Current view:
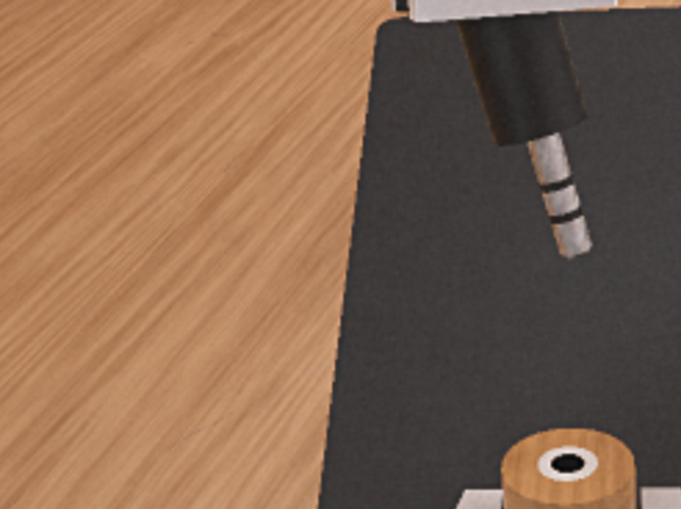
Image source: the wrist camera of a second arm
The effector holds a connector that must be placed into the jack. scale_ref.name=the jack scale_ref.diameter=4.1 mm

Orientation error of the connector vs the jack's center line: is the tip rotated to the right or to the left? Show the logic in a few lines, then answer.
Tip at (577, 253)
20 mm back along its center line: (524, 73)
If it were straight, that would be at (569, 65)
The difference has a component of 46.1 px to the left
At about 9.96 px/mm, that's 46.1 / 9.96 = 4.6 mm
Its tail end leans asin(4.6 / 20) = 13° that way, so its tip points to the right
=> Right
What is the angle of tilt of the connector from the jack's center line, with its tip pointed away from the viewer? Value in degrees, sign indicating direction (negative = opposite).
-1
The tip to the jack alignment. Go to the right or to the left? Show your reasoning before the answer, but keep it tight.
Tip at (577, 253), jack at (567, 463)
Gap along the axis ≈ 25.6 mm
Pushed straight in, it lands at (586, 460)
Its miss has a component of 18.4 px to the right
Scale that way ≈ 8.6 px/mm
Offset = 18.4 / 8.6 = 2.1 mm
=> Left
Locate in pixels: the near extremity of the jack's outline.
(568, 473)
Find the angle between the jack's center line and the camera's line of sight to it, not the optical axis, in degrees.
57
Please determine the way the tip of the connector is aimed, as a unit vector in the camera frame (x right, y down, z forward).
[0.28, 0.92, 0.28]
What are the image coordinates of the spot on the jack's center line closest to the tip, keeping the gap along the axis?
(557, 256)
